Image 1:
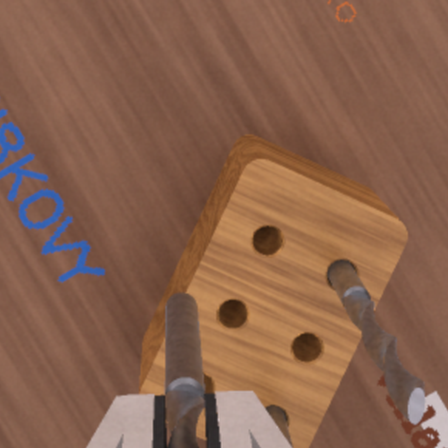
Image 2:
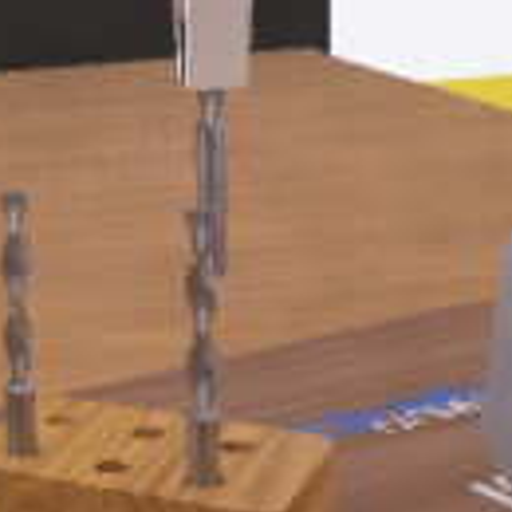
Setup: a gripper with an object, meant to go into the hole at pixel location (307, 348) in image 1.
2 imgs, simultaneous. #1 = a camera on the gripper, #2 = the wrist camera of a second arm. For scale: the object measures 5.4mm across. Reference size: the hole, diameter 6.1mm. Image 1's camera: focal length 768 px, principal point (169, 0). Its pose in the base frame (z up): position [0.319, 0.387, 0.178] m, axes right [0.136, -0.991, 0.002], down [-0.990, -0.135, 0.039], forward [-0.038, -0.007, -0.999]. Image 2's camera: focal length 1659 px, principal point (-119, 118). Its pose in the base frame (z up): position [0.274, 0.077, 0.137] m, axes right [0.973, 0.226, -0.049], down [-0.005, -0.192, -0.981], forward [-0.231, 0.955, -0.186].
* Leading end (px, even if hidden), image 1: (181, 306)
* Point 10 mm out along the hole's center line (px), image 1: (316, 374)
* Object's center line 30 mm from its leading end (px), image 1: (185, 407)
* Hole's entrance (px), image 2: (110, 465)
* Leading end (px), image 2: (212, 274)
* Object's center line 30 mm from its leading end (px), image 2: (210, 114)
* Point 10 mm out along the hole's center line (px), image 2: (108, 410)
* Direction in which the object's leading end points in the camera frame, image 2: [0.05, 0.98, 0.19]
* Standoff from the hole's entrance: 26.1 mm
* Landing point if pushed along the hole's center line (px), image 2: (214, 408)
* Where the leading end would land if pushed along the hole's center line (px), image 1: (179, 250)

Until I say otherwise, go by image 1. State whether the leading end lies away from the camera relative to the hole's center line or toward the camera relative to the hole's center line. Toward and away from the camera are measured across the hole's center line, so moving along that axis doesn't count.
Toward

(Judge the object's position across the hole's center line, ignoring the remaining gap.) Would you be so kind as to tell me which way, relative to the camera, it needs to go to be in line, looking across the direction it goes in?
Away from the camera

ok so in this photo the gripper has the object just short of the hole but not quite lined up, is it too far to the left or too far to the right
too far to the left

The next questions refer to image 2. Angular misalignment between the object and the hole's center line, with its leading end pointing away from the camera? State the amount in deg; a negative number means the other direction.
0.0
